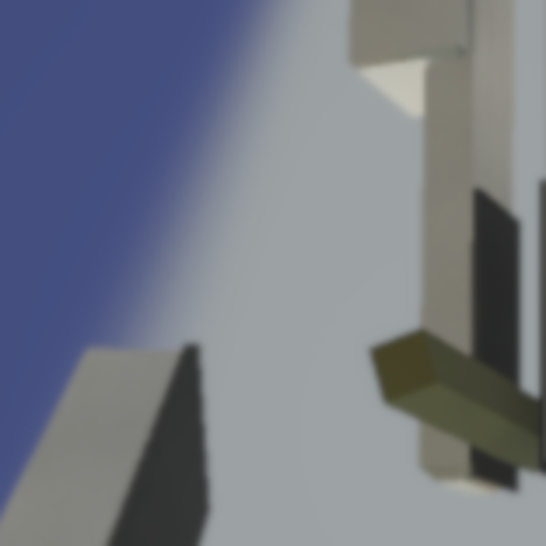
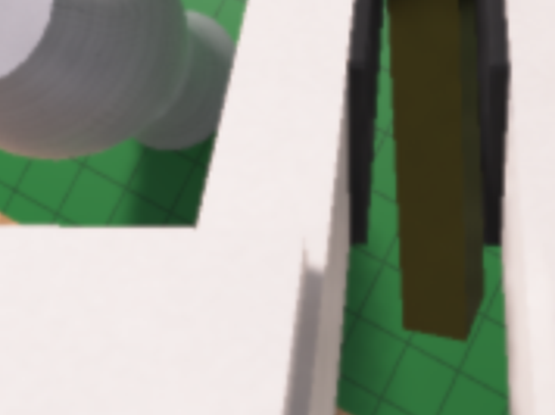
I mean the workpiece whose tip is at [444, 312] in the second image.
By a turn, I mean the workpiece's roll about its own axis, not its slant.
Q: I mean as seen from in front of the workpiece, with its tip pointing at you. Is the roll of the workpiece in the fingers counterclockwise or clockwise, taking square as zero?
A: Counterclockwise

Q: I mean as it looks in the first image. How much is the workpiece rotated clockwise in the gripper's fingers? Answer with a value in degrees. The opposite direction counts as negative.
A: -17

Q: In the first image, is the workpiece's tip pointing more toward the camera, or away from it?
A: Toward

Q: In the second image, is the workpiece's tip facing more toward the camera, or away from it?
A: Away
